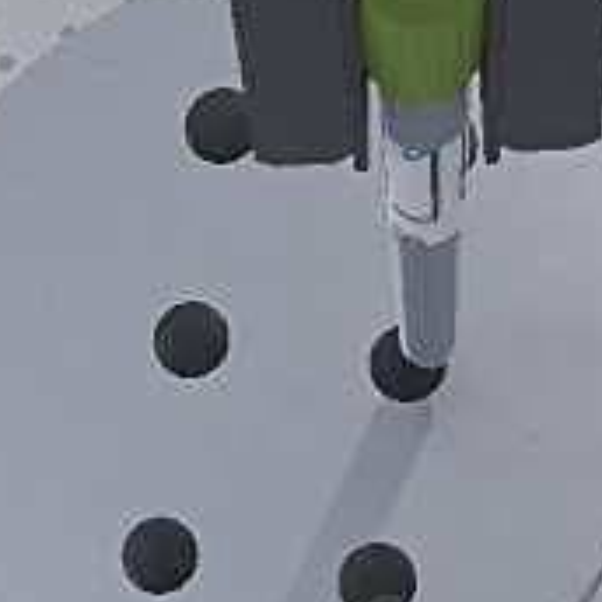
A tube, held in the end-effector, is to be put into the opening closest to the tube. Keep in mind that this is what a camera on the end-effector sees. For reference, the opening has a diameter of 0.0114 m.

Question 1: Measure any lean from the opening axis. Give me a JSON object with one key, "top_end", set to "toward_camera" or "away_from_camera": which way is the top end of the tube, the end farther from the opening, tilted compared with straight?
{"top_end": "toward_camera"}
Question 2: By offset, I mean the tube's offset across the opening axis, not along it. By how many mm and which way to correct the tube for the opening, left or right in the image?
3.4 mm left
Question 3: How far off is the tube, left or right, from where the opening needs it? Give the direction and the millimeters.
3.4 mm right
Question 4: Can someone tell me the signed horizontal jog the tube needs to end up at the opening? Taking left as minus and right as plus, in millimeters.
-3.4 mm
